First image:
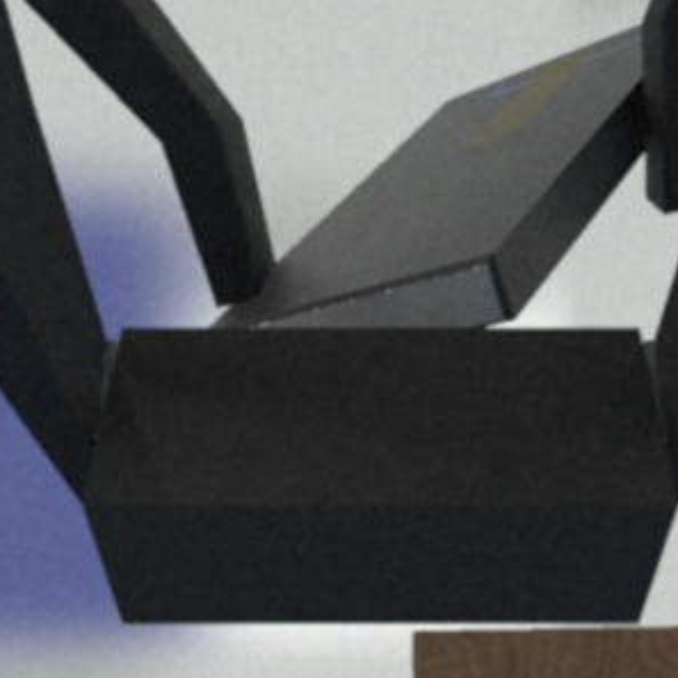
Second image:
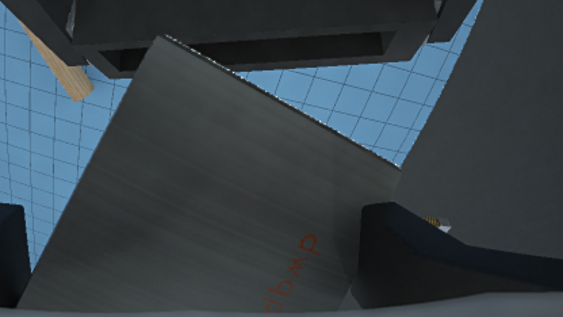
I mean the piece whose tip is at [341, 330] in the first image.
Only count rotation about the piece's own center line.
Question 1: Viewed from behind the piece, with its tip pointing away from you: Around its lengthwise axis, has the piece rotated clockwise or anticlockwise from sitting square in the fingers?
clockwise
